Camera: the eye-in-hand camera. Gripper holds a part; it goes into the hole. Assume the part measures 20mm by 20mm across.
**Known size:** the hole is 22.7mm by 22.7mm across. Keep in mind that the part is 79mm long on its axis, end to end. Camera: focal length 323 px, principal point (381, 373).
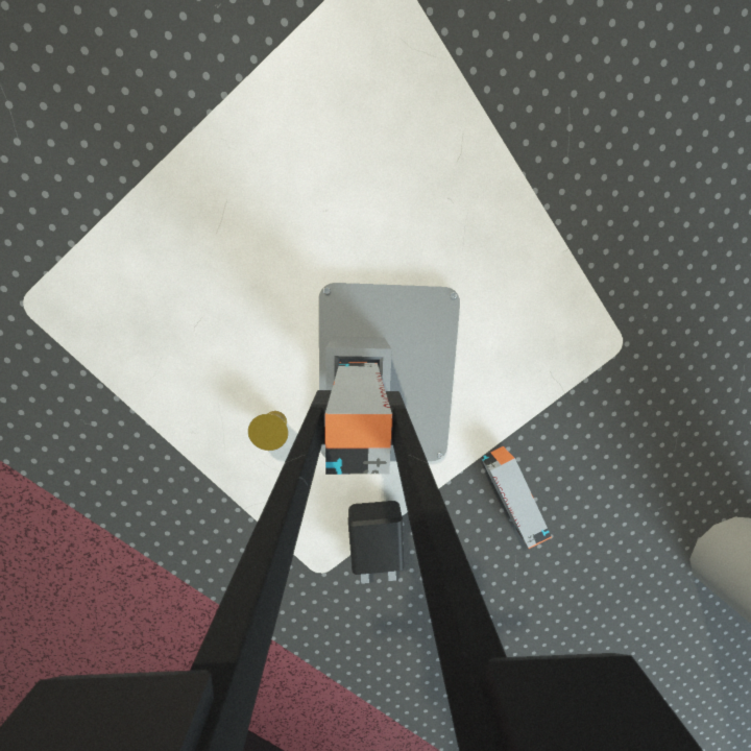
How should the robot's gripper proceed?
It's lined up and straight, so push it straight in.
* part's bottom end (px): (358, 380)
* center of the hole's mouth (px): (358, 380)
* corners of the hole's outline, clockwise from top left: (337, 359), (379, 360), (378, 400), (337, 399)
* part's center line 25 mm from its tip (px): (358, 393)
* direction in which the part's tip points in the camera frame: [-0.07, -0.23, 0.97]
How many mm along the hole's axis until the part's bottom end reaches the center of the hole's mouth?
Unclear from nearly end-on: probably 0 to 5 mm. A look from the side would help.
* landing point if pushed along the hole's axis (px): (358, 380)
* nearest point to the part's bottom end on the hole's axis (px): (358, 380)
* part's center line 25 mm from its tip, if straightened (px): (357, 394)
